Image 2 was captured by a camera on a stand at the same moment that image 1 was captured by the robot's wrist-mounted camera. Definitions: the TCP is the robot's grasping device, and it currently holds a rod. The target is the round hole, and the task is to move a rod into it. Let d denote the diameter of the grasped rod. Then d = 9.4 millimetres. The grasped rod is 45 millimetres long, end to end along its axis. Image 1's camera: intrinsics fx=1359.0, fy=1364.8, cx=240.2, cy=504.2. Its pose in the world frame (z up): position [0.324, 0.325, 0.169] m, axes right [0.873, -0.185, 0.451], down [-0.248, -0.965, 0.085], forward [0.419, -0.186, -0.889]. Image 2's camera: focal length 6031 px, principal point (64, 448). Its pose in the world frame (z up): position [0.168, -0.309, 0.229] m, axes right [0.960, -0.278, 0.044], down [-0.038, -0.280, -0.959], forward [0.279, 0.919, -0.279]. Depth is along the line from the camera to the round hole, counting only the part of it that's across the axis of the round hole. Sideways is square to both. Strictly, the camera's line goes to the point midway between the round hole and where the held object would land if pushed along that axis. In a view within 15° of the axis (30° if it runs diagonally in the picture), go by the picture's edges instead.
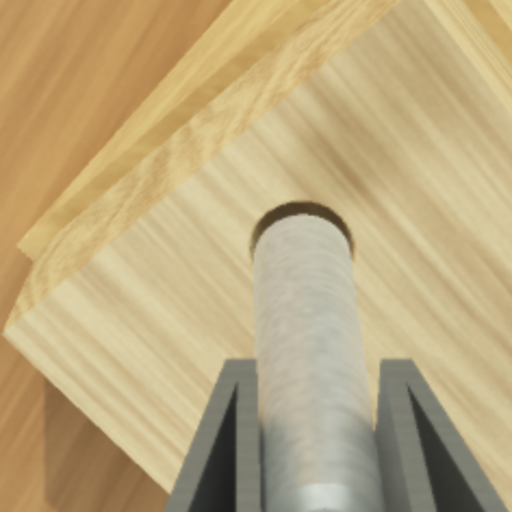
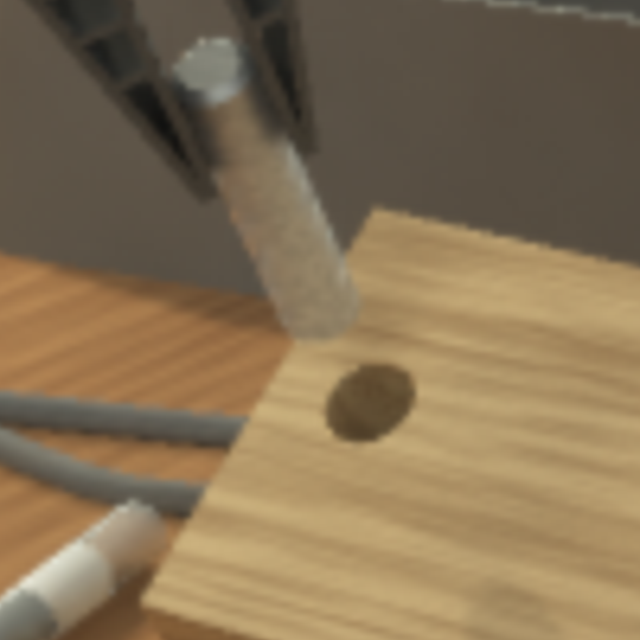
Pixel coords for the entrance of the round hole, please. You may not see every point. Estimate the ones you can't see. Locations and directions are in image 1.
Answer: (301, 251)
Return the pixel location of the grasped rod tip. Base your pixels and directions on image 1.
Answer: (301, 253)
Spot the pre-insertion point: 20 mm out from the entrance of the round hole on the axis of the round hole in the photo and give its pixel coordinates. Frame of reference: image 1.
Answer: (292, 342)
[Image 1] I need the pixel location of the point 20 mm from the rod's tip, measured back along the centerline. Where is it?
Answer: (309, 360)
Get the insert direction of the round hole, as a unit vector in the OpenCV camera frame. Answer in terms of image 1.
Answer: [0.08, -0.58, 0.81]
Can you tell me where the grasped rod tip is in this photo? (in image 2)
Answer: (324, 317)
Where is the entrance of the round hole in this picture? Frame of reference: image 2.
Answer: (368, 402)
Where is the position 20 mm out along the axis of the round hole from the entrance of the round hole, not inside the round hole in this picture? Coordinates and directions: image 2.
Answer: (306, 300)
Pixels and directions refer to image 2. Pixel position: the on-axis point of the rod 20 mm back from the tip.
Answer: (275, 209)
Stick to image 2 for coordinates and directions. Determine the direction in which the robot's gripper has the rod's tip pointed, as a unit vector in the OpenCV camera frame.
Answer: [0.31, 0.59, 0.75]
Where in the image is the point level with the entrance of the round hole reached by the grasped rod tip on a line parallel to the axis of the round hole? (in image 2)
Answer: (358, 372)
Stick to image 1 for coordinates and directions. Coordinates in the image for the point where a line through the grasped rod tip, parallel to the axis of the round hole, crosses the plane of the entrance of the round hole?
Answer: (305, 208)
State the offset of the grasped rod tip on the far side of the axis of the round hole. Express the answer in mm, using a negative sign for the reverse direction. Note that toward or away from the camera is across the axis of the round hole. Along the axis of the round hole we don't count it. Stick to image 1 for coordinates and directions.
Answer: -4.9
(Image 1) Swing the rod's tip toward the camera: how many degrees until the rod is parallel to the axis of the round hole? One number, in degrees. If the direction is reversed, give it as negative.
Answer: -1
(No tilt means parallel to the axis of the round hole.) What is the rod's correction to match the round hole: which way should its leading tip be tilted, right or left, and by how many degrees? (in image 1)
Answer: Right, 5 degrees
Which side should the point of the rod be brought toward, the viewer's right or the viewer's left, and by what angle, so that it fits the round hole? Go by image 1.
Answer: The viewer's right, 5°
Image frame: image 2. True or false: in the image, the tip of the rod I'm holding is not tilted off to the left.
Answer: False
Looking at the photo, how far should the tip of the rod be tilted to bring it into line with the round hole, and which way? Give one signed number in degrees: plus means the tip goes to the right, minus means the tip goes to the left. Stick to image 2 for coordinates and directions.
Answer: 4°
